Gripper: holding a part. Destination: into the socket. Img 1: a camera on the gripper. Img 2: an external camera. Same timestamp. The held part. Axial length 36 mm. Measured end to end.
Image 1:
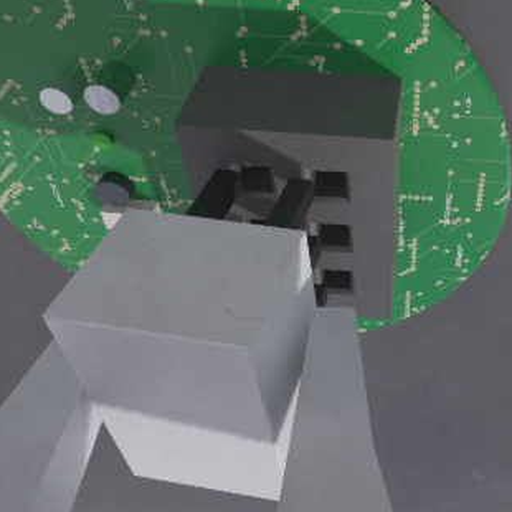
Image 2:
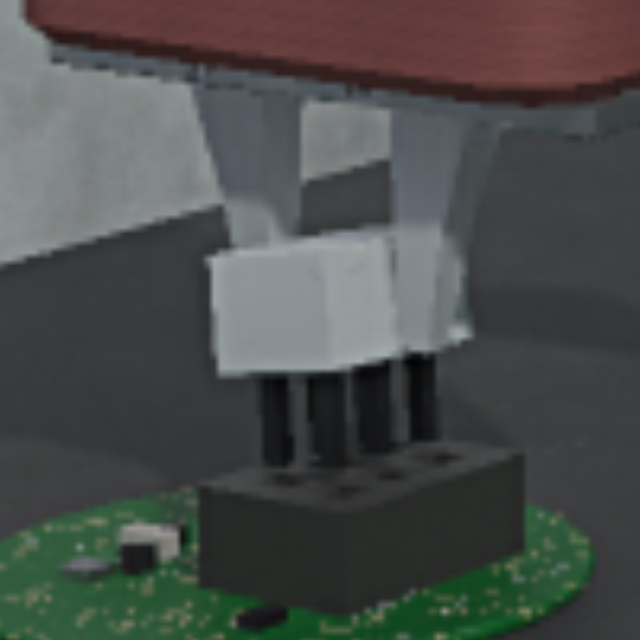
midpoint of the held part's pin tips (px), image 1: (276, 238)
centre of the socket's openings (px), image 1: (297, 235)
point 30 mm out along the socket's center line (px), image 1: (257, 389)
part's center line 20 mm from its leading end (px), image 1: (229, 329)
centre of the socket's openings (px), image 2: (362, 468)
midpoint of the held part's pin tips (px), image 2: (353, 453)
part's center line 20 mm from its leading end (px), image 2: (344, 332)
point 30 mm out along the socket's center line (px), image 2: (360, 289)
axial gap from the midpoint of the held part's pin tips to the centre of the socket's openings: 1.9 mm
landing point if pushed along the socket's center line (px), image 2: (353, 464)
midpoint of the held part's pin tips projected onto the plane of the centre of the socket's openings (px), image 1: (278, 230)
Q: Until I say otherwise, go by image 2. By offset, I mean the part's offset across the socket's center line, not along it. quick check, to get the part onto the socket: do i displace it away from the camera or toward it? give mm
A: toward the camera, 2.9 mm
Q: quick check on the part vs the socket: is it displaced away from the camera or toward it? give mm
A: away from the camera, 2.9 mm
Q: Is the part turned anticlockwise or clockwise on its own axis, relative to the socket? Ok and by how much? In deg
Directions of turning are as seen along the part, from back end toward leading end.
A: 3° anticlockwise
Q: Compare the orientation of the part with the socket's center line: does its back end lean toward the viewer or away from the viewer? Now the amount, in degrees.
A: 7° away
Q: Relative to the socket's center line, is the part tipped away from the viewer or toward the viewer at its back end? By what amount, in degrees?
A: 7° away
